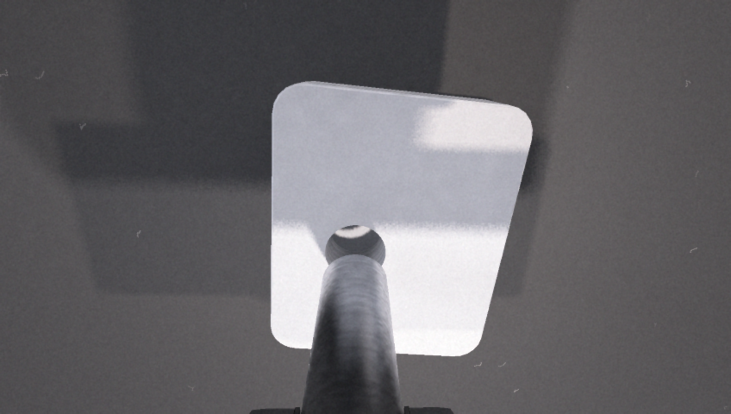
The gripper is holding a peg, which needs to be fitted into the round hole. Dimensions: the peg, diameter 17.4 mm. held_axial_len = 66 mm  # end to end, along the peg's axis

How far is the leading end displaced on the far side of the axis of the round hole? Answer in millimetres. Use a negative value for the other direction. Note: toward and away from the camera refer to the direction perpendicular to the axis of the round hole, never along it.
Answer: 1.7
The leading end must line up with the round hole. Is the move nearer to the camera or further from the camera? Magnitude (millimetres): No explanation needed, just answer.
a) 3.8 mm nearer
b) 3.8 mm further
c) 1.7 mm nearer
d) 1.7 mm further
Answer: c
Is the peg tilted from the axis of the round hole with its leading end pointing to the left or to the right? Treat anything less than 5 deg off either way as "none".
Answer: none
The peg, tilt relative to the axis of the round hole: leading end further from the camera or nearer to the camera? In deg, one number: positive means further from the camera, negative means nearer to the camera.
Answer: -3
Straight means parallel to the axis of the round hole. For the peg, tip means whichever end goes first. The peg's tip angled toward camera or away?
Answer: toward
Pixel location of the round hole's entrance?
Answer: (355, 253)
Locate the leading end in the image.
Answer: (354, 282)
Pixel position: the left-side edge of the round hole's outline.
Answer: (325, 252)
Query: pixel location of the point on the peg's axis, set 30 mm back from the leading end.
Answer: (352, 377)
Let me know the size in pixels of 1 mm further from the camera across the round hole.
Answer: 2.9
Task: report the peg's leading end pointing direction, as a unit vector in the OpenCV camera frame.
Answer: [-0.04, -0.39, 0.92]
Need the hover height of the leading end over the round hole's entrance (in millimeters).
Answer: 13.1 mm
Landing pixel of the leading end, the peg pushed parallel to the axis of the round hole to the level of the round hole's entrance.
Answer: (355, 258)
